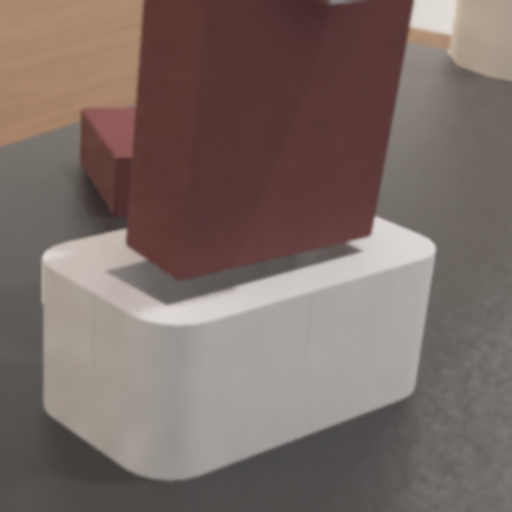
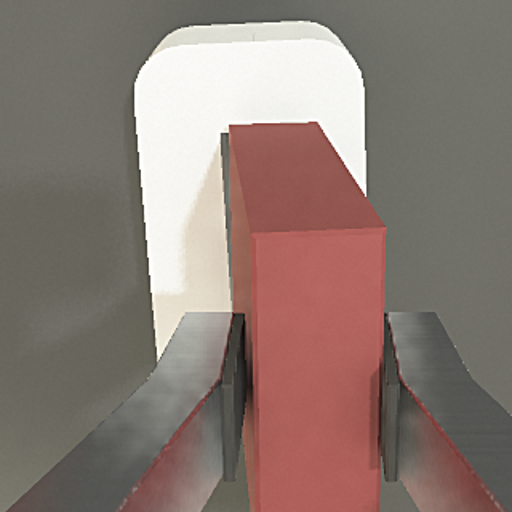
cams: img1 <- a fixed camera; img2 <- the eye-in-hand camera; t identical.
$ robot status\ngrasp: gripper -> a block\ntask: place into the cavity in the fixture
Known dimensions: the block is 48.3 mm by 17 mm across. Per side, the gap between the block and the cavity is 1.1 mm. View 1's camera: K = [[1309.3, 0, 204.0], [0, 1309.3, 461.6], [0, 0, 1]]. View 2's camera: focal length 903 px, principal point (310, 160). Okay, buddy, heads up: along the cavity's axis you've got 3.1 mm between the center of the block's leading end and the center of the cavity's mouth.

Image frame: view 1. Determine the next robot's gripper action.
Tilt the block's rear end 2.7° to the left and 2.6° further from the camera, pivoting on its leading end. Twist it 2.2° anticlockwise, as seen from its rear end. Shift the block 2.4 mm to the left and 2.3 mm nearer to the camera. Then slide it straight in.
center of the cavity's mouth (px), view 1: (238, 261)
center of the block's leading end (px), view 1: (251, 242)
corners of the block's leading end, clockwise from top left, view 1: (129, 248), (315, 209), (366, 237), (179, 281)
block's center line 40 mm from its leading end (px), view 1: (279, 35)
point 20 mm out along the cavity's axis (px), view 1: (245, 160)
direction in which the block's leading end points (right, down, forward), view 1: [-0.10, 0.83, 0.54]
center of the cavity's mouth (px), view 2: (275, 251)
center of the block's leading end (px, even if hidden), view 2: (274, 241)
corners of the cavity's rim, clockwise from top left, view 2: (219, 132), (317, 127), (326, 361), (235, 367)
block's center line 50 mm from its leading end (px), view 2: (305, 357)
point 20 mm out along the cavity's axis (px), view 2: (278, 290)
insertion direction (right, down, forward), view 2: [-0.06, -0.26, 0.96]
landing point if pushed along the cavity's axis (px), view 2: (273, 236)
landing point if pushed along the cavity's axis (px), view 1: (250, 257)
